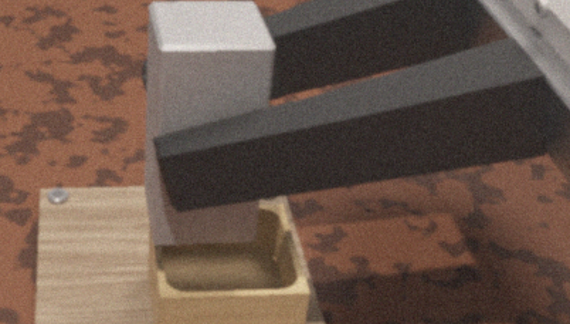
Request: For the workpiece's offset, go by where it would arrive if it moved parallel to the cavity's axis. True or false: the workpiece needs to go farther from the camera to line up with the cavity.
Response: True
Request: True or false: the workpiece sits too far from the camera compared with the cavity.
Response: False
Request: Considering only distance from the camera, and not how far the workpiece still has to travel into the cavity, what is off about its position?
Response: It is too close to the camera
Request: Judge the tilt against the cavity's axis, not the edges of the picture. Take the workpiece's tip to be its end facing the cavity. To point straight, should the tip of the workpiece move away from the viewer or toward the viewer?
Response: away
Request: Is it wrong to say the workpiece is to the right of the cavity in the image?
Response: Yes
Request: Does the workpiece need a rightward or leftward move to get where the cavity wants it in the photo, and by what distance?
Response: Rightward, 7.5 mm
